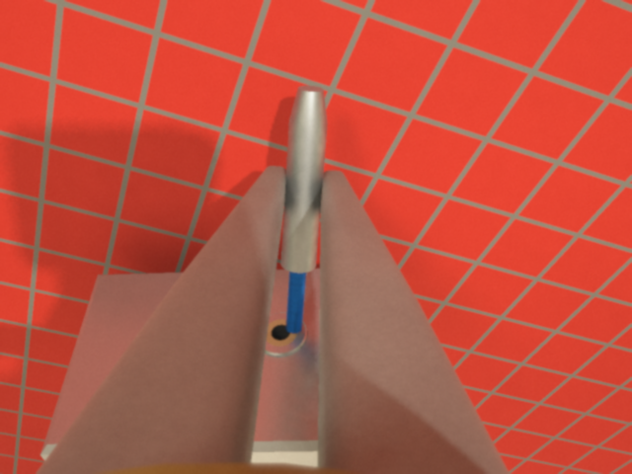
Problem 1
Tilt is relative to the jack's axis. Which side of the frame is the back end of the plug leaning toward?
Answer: Right
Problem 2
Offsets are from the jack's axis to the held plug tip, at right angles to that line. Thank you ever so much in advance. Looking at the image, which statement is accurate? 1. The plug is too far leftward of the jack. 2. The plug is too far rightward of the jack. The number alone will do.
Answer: 2
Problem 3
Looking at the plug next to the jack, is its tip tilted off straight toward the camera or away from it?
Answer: Its tip is tilted off toward the camera.
